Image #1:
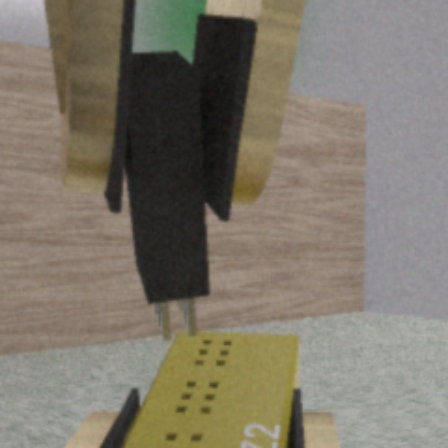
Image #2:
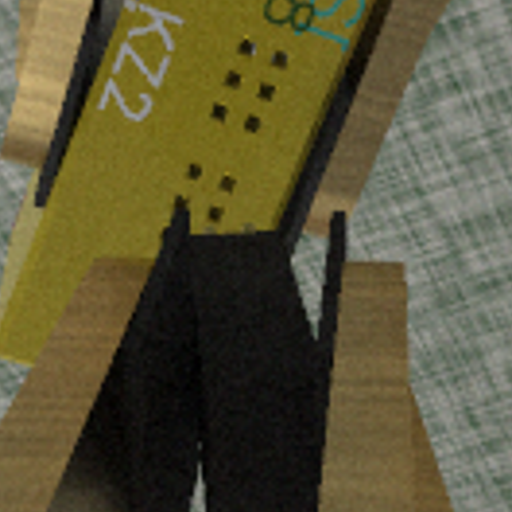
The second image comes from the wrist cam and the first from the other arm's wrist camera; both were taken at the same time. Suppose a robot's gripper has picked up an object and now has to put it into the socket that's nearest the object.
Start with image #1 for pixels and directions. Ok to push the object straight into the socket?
No. Tilt the object's back end 5° further from the camera, pivoting on its tip. Roll it 23° clockwise, as seen from its back end. Shift the object 2.2 mm to the right. Then push it straight in.
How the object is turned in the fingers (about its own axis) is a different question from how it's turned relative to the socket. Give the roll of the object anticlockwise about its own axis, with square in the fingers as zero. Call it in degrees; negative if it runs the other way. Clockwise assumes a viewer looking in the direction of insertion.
1
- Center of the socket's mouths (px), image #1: x=197, y=396
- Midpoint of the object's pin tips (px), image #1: x=175, y=323
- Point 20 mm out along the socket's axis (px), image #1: x=187, y=271
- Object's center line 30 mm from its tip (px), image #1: x=156, y=102
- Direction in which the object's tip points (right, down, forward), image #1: [-0.01, 0.84, 0.54]
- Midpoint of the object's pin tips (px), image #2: x=229, y=266
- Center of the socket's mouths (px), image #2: x=199, y=209
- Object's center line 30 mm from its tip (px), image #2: x=259, y=422
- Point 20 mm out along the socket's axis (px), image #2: x=210, y=304
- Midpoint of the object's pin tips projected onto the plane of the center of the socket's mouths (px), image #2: x=221, y=211
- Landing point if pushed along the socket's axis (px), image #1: x=182, y=397
